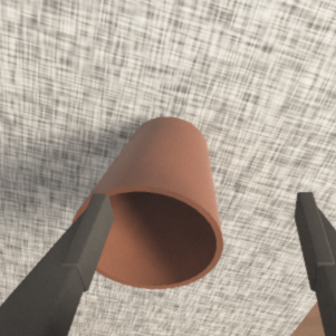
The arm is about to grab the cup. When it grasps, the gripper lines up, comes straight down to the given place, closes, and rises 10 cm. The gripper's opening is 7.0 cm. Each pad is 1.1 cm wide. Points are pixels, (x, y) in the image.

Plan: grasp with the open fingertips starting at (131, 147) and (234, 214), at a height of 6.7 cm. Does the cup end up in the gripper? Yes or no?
No
